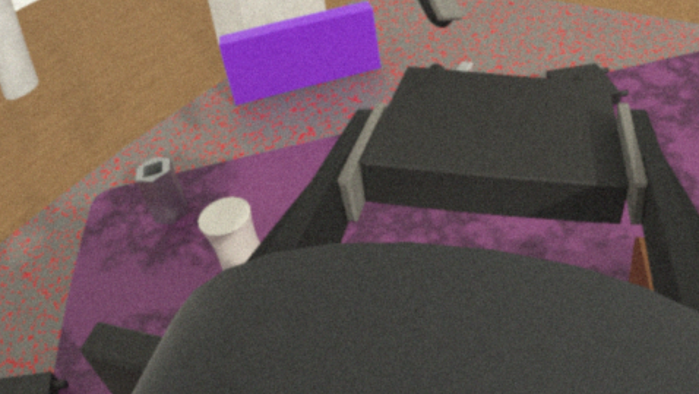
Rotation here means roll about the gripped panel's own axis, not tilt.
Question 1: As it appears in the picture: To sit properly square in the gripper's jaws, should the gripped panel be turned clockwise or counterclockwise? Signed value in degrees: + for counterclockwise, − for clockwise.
+6
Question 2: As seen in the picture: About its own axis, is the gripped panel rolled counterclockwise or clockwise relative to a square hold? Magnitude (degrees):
6° clockwise
